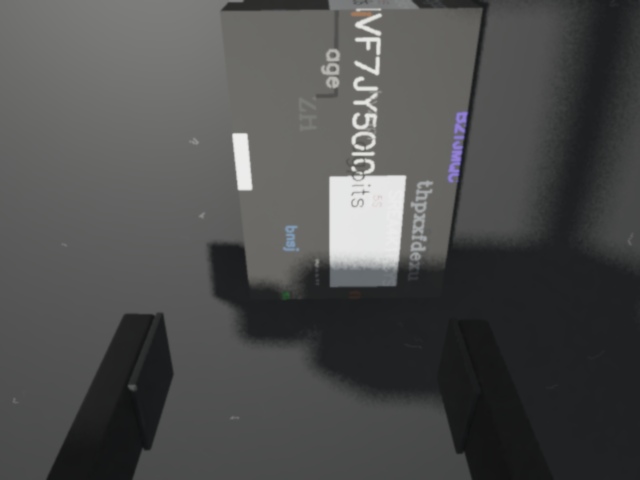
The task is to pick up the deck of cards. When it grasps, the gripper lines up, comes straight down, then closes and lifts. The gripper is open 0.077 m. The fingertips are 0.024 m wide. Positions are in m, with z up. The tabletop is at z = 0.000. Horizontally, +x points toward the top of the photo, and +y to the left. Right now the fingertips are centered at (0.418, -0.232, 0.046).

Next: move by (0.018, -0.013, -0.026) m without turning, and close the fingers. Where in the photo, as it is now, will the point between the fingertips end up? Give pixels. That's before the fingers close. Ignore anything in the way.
(351, 242)

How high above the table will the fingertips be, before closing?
0.021 m

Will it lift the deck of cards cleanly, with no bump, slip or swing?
No

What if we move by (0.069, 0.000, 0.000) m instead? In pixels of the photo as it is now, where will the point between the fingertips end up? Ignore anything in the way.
(302, 104)

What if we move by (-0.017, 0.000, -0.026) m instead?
(308, 327)
